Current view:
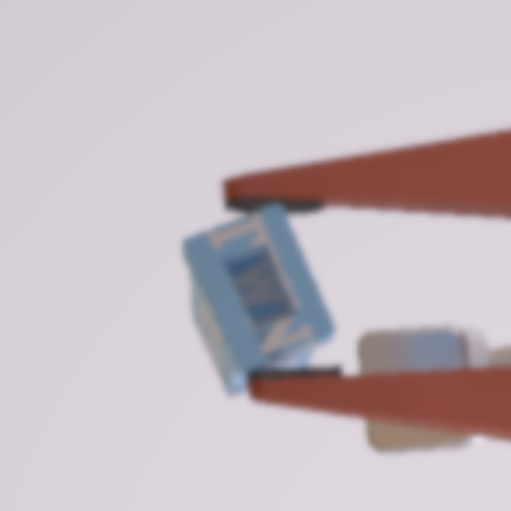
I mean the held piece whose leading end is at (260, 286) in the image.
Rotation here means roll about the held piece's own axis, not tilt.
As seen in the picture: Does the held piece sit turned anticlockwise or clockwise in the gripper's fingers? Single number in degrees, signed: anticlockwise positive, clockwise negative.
17.4

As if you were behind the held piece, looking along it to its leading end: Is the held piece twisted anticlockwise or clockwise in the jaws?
clockwise

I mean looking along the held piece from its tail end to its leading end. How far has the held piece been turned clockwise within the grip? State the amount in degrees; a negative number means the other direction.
17.4

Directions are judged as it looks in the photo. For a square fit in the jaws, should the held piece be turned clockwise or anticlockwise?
clockwise
